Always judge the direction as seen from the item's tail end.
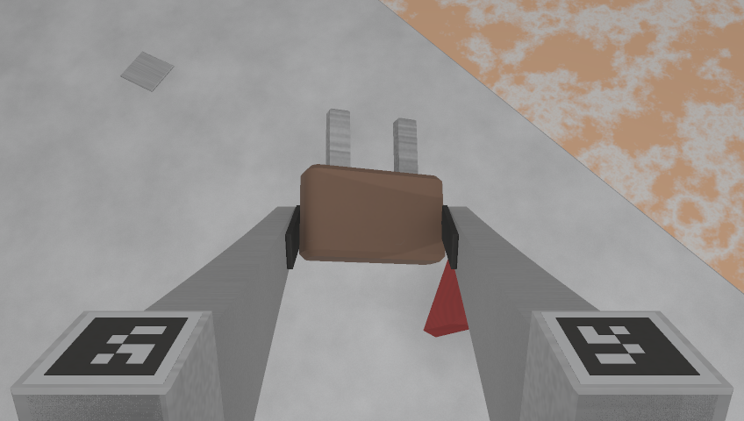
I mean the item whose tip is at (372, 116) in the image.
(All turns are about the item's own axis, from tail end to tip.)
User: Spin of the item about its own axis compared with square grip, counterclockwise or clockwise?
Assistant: clockwise
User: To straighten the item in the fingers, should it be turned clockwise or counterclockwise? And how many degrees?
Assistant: counterclockwise, 21.1°
